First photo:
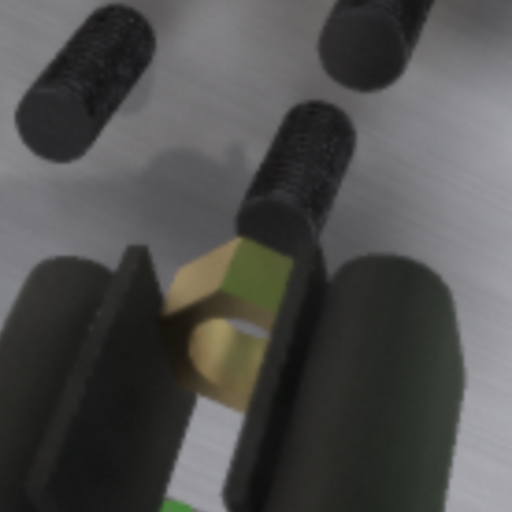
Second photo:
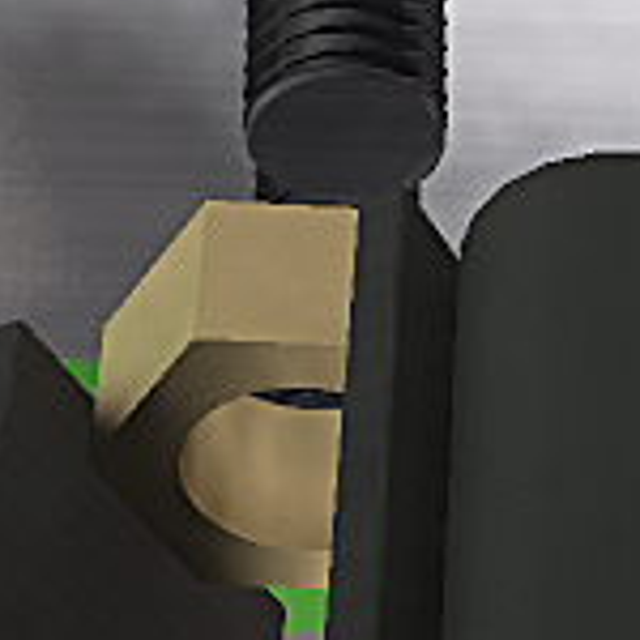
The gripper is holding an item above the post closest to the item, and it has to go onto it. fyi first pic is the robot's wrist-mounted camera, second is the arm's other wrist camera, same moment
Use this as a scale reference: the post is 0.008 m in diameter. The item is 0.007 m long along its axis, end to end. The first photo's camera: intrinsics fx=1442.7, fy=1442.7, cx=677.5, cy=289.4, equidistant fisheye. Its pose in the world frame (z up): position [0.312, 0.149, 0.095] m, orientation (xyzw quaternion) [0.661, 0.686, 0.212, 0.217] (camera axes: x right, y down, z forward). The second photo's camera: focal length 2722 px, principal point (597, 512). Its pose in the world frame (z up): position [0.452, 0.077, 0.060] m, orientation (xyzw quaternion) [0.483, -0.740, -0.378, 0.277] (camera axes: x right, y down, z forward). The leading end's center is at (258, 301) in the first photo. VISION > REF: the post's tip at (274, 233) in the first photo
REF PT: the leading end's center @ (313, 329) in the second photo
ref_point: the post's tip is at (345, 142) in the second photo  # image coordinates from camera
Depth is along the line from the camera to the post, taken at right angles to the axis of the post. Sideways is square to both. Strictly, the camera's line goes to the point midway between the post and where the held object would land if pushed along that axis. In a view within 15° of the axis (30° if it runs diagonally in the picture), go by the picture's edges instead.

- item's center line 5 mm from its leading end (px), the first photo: (243, 341)
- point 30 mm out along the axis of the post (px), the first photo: (179, 456)
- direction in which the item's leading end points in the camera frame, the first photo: [0.04, -0.66, 0.75]
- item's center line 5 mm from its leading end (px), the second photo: (307, 433)
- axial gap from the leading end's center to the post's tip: 9 mm
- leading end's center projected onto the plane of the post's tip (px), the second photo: (316, 135)
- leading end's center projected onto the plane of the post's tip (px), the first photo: (284, 240)
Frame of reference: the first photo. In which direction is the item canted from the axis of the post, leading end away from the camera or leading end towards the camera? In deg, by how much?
towards, 6.0°
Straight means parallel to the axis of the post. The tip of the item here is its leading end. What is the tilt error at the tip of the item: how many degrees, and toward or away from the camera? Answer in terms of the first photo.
6.0° toward the camera
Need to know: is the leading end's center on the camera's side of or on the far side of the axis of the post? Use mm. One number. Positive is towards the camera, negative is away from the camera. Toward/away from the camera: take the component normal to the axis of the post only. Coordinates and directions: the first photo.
0
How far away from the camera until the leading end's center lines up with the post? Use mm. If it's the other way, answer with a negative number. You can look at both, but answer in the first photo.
0
